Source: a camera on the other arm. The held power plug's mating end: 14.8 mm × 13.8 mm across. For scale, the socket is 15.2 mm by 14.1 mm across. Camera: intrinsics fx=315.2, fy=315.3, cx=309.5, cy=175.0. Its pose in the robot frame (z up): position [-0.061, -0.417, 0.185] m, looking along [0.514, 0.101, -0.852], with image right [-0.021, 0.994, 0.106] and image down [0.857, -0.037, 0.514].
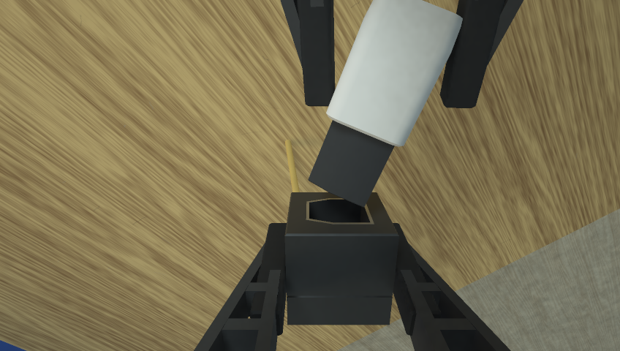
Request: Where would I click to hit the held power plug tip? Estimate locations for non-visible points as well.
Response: [337, 186]
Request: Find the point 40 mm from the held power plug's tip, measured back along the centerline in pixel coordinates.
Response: [409, 25]
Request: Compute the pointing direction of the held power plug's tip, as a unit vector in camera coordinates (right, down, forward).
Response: [-0.36, 0.87, 0.34]
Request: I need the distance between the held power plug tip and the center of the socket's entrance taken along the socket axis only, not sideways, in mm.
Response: 8 mm
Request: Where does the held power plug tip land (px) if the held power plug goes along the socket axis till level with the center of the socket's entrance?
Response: [336, 212]
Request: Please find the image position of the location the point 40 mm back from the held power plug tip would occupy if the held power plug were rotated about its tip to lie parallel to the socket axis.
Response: [342, 12]
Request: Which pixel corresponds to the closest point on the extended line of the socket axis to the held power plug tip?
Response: [338, 184]
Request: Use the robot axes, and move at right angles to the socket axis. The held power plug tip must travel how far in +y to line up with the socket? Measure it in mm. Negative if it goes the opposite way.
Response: +1
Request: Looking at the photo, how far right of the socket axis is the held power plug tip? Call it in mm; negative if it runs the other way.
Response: 0
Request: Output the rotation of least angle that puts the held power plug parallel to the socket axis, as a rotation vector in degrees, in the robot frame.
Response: [-4, -4, 20]
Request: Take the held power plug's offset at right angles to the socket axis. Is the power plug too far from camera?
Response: No
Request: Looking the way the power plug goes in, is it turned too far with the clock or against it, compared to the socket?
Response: With it
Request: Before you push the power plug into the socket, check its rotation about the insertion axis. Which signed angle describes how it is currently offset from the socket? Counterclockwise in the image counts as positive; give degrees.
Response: -10°
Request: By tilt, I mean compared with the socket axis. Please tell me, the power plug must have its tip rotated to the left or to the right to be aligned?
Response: To the right.
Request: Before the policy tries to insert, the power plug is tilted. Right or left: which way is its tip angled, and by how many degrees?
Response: Left, 21 degrees
